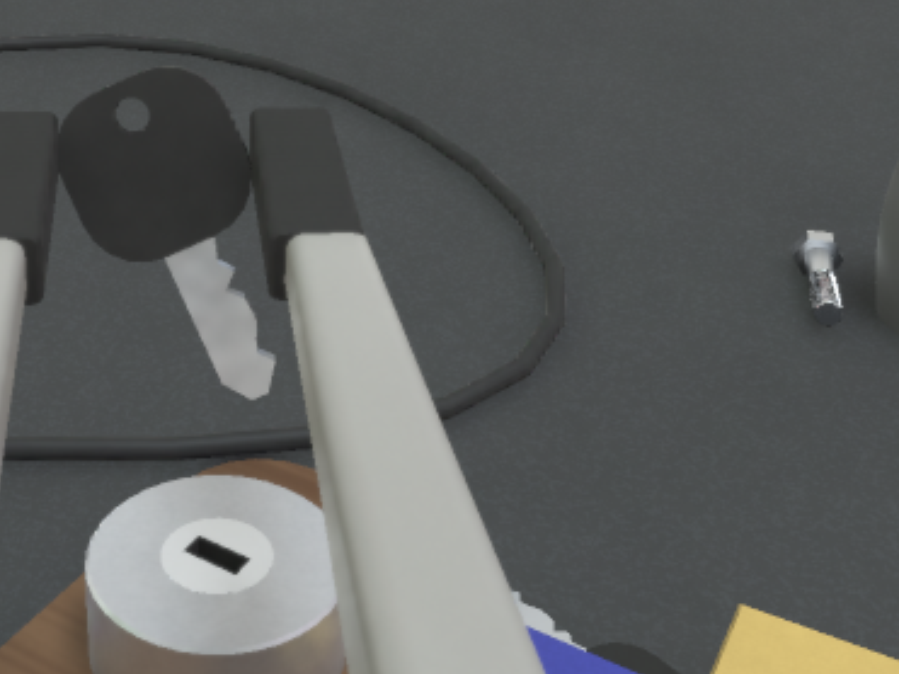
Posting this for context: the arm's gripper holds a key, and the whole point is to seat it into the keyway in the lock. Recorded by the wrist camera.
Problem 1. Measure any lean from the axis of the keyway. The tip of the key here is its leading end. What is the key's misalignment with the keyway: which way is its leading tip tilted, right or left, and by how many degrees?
Right, 25 degrees

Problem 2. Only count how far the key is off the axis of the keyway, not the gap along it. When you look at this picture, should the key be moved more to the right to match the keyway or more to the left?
left

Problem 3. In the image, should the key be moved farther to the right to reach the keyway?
No

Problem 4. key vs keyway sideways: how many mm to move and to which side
4.7 mm, left

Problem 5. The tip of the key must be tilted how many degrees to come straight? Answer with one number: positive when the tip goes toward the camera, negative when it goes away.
-19°

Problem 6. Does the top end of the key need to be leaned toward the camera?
Yes

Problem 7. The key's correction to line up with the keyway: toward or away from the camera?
Toward

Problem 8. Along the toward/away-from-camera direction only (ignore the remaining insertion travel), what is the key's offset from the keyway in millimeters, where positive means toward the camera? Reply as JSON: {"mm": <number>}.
{"mm": -8.8}

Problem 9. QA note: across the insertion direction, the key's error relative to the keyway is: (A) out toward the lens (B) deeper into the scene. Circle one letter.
B
